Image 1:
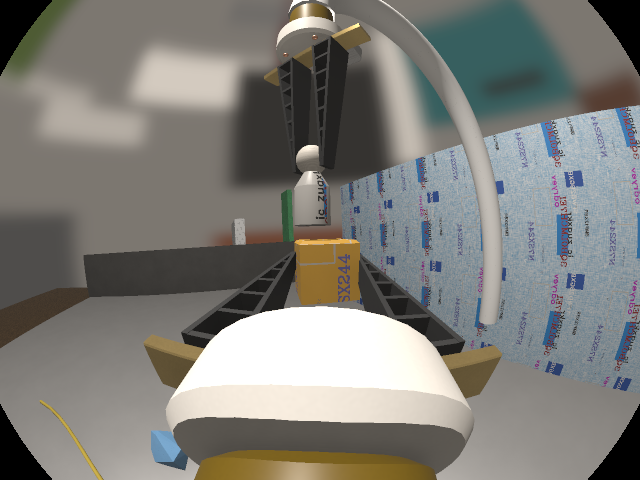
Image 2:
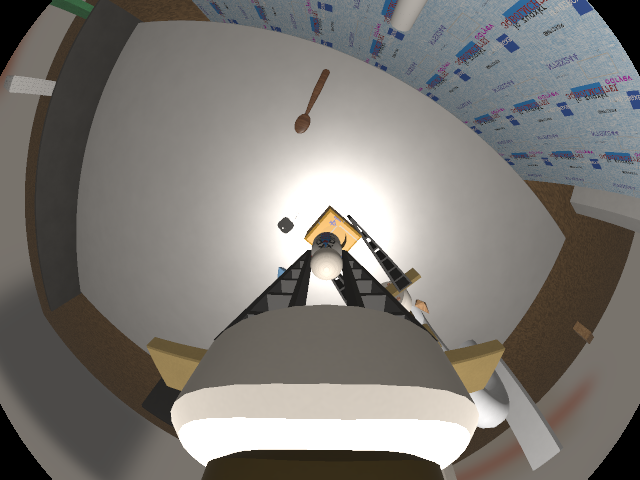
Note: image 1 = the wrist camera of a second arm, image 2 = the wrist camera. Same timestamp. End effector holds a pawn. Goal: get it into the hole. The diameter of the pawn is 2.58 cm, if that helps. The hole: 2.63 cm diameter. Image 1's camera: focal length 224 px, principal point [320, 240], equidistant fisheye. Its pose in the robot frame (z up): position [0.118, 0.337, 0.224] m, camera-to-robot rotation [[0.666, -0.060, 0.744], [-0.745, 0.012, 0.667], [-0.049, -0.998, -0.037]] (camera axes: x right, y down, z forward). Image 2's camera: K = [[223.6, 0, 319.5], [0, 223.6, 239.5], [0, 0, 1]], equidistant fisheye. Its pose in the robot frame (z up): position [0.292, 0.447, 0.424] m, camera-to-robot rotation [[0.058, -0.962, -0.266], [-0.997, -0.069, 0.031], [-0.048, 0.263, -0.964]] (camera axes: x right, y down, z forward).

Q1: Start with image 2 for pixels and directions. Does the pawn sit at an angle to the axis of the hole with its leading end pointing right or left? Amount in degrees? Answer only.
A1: 0°

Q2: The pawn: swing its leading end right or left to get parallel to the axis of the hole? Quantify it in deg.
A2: 0°

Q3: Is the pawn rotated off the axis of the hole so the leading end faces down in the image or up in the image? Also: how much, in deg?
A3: 0°

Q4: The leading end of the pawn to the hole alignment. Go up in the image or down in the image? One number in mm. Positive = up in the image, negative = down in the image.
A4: 3.7

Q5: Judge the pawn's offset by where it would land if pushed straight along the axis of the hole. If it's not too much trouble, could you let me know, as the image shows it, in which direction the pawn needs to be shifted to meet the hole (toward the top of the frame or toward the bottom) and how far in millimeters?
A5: Toward the top of the frame, 3.7 mm
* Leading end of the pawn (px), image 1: [312, 225]
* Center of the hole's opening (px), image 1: [322, 239]
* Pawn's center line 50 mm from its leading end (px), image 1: [311, 158]
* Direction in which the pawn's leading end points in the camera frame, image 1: [0.02, 1.00, 0.03]
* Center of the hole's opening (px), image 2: [332, 239]
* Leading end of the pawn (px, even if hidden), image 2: [326, 245]
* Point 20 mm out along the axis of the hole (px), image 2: [333, 244]
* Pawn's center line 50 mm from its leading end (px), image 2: [326, 264]
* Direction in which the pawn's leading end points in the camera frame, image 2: [0.03, -0.24, 0.97]
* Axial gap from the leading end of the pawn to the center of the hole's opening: 10.2 mm
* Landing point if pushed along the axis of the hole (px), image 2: [326, 242]
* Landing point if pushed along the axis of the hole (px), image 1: [313, 240]

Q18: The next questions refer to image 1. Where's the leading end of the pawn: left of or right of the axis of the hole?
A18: Left

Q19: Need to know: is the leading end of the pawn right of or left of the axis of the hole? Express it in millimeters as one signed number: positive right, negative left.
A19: -6.9
